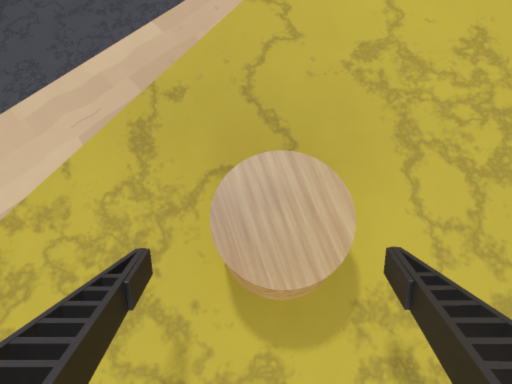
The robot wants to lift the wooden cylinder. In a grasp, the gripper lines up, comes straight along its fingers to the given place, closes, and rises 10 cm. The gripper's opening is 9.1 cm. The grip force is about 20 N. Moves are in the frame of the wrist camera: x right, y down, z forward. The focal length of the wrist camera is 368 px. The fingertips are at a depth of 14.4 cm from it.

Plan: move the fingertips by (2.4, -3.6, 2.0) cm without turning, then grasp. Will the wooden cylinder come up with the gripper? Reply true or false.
false
